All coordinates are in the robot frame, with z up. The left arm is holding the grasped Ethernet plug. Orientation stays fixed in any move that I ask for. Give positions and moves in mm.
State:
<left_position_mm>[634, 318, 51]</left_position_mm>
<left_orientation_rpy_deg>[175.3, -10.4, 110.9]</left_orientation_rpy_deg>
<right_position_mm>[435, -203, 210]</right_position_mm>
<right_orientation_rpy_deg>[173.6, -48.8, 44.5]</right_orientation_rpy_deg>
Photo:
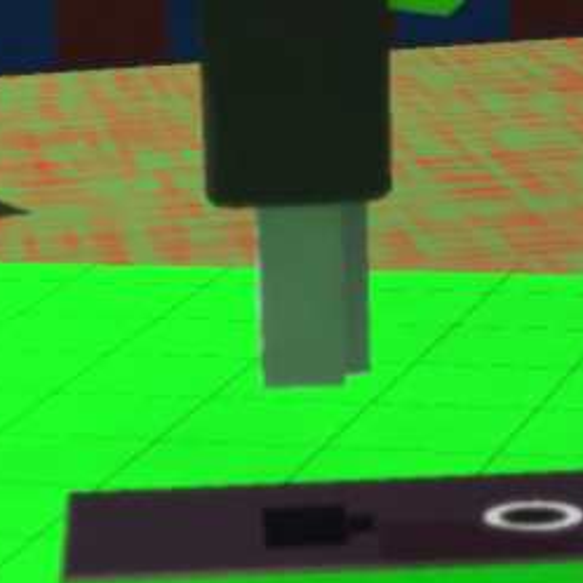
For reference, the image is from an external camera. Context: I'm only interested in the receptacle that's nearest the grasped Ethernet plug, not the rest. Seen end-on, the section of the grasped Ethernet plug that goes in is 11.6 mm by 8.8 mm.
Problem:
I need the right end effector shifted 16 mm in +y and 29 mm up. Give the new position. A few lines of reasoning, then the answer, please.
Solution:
Now at [435, -203, 210]
Move by [0, 16, 29]
x: 435 + 0 = 435
y: -203 + 16 = -187
z: 210 + 29 = 239
Answer: [435, -187, 239]
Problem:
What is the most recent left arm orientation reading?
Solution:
[175.3, -10.4, 110.9]
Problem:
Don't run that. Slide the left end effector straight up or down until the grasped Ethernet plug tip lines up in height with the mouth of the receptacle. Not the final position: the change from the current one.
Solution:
[0, 0, -13]
